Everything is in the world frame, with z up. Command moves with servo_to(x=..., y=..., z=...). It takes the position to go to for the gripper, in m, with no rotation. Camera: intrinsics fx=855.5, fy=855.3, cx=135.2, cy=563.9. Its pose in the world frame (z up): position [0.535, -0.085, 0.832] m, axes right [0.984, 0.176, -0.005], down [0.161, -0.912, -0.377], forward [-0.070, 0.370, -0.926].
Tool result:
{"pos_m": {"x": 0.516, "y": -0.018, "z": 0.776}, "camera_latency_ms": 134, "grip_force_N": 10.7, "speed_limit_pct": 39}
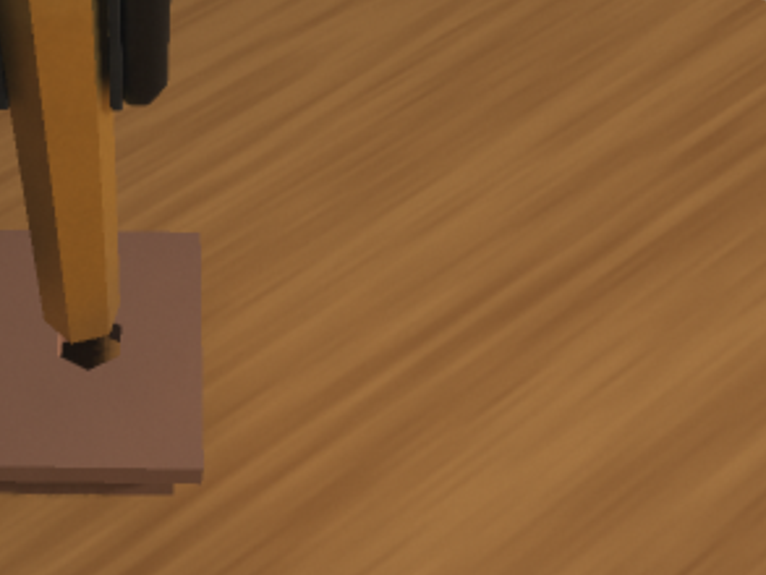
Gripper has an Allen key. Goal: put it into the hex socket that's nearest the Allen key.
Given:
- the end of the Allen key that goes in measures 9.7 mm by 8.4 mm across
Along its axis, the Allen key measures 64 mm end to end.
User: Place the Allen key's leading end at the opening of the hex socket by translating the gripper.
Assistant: servo_to(x=0.515, y=-0.014, z=0.765)

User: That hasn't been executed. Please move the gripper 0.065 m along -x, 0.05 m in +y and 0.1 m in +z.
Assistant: servo_to(x=0.451, y=0.032, z=0.876)
